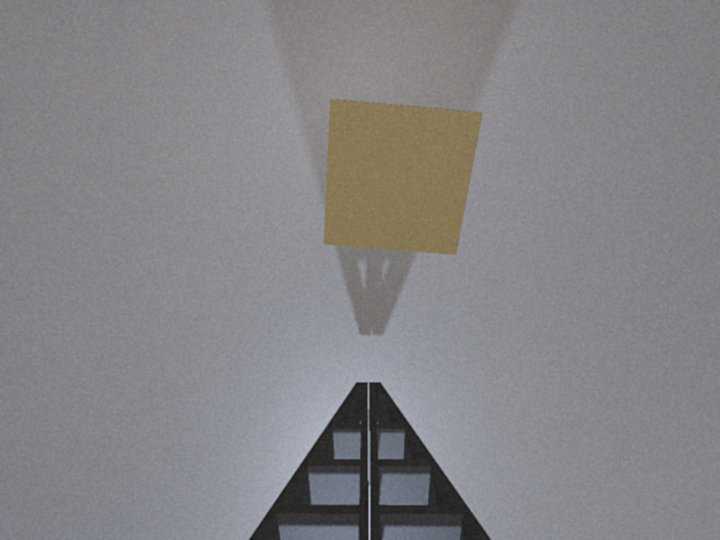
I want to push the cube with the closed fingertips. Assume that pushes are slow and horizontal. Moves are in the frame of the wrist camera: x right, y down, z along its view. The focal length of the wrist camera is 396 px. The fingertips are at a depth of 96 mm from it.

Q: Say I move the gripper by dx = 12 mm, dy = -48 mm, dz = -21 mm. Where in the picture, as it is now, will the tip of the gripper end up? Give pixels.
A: (433, 186)

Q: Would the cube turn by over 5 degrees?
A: Yes

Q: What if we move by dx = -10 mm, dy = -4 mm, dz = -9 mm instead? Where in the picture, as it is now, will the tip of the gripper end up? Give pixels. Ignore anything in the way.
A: (325, 395)
